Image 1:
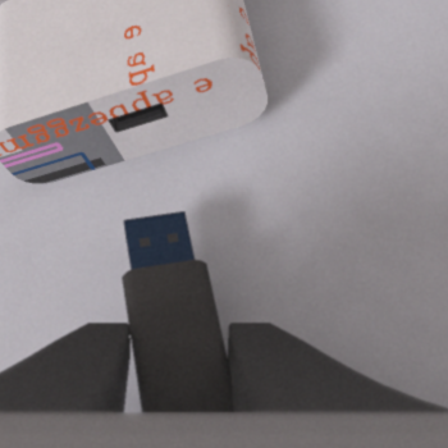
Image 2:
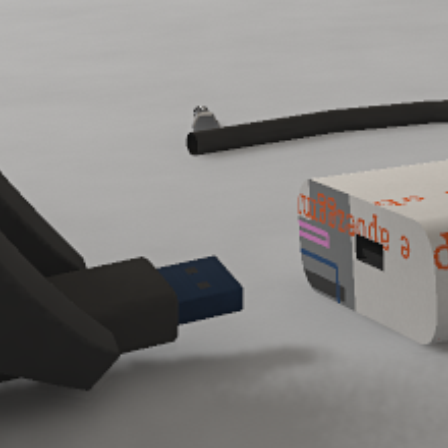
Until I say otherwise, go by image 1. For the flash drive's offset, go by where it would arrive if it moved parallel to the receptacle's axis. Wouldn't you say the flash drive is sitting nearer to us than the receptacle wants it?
No
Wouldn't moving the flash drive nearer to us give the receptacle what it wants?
Yes
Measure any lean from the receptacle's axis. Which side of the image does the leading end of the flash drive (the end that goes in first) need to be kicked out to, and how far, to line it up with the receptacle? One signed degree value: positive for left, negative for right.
-2.9°
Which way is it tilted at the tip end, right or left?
left
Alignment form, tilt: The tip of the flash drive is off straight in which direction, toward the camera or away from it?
The tip is off straight by 2.5° toward the camera.
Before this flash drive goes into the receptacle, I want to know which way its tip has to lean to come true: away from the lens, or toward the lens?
Away from the lens
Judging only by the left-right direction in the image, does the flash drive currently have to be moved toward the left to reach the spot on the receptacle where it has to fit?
Yes
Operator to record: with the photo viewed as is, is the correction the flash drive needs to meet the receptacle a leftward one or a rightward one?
Leftward
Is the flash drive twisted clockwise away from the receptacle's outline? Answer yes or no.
Yes
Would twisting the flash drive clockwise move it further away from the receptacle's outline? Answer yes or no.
Yes
